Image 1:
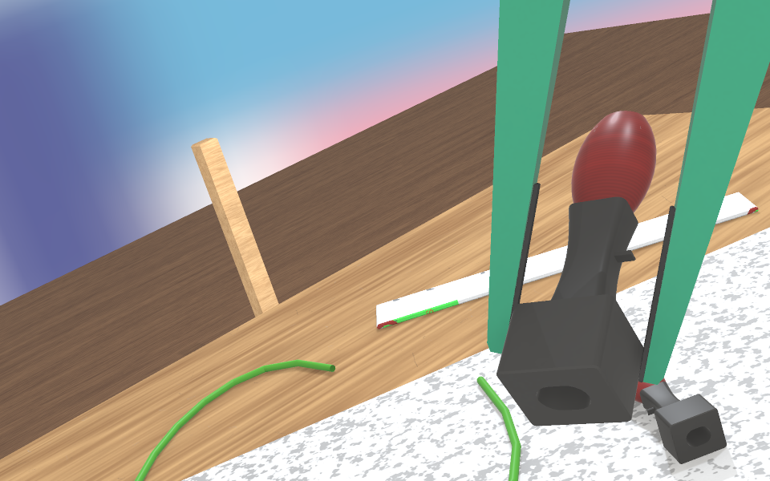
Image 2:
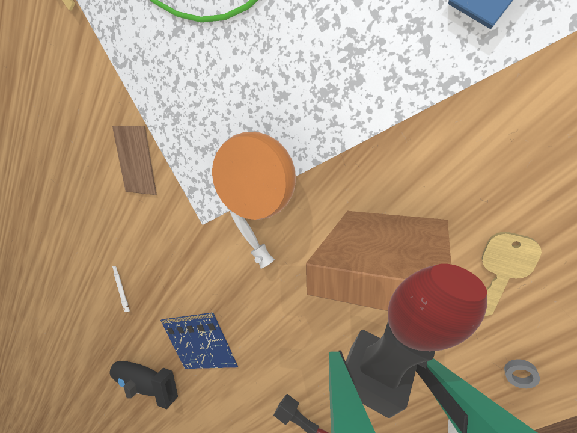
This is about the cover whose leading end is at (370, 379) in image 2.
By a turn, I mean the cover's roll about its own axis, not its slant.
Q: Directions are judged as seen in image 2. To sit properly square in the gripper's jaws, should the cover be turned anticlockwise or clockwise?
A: Anticlockwise
